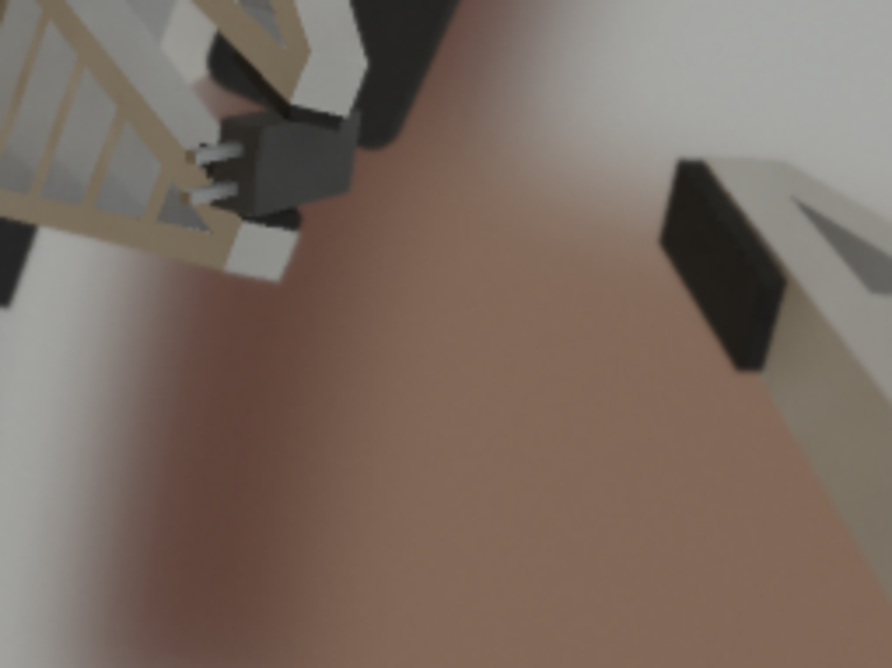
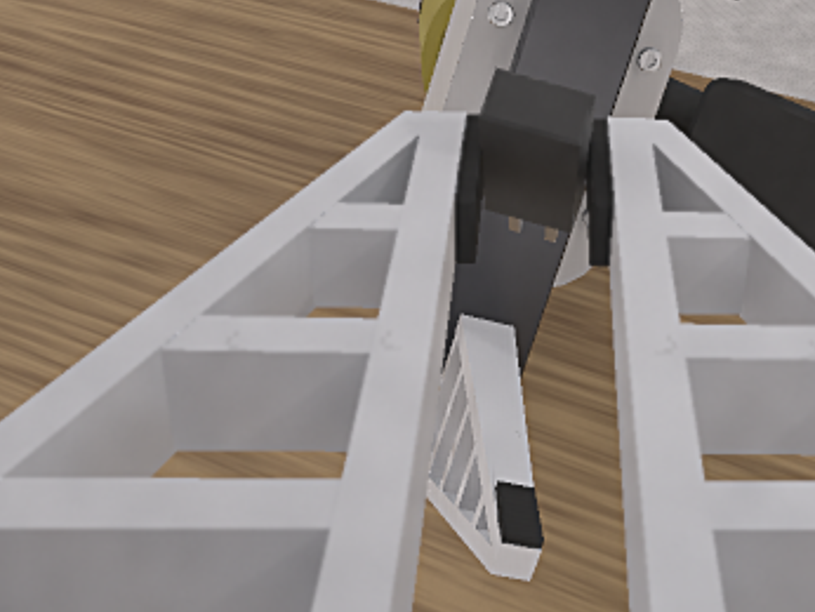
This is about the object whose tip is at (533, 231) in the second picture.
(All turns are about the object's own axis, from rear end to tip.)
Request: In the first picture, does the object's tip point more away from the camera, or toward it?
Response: toward

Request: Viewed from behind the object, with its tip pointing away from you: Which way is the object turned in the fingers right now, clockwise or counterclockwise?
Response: clockwise
